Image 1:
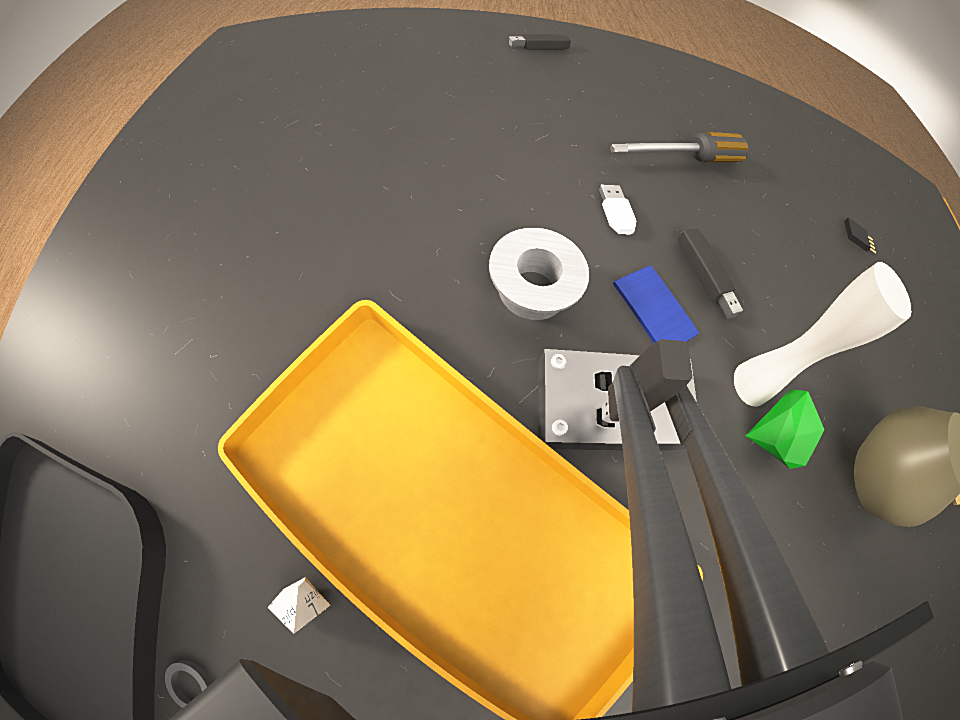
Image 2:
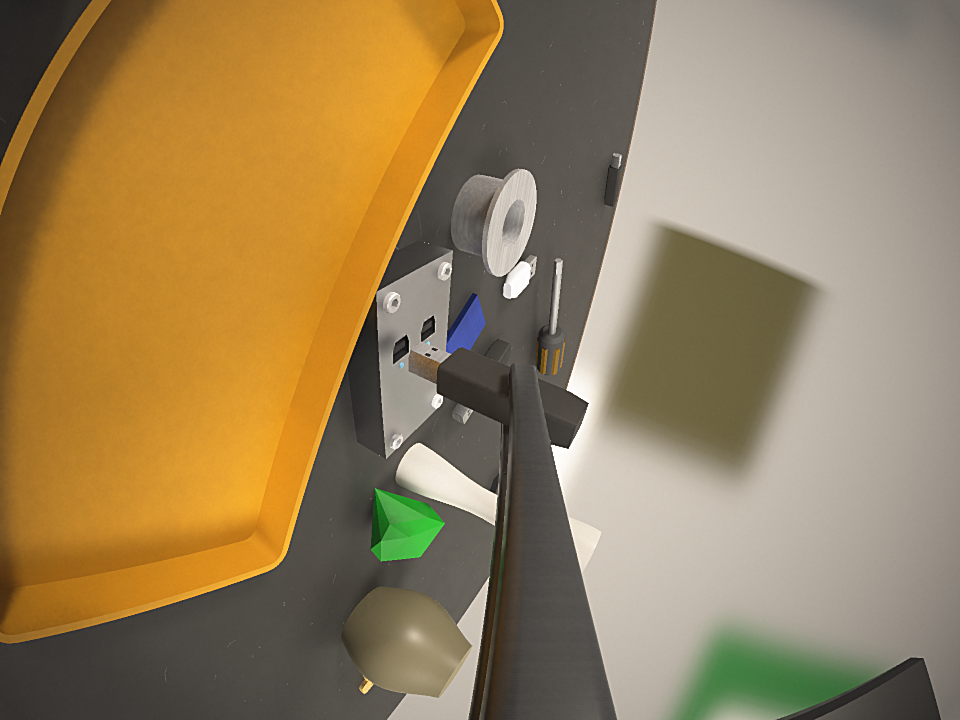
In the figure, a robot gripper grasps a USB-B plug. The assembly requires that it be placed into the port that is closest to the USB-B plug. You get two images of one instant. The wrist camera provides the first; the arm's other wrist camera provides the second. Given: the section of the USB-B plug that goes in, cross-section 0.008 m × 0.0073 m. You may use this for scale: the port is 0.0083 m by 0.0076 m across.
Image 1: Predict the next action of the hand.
It's lined up and straight, so guide it straight in.
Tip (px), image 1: [610, 413]
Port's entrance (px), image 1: [605, 417]
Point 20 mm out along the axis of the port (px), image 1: [624, 402]
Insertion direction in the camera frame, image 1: [-0.06, 0.38, 0.92]
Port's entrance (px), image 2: [401, 348]
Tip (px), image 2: [415, 355]
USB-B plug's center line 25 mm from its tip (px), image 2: [486, 386]
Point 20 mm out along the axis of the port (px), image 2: [454, 372]
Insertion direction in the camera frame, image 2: [-0.87, -0.36, 0.34]
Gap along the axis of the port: 6 mm
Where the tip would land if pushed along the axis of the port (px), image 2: [401, 348]
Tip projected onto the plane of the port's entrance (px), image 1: [605, 417]
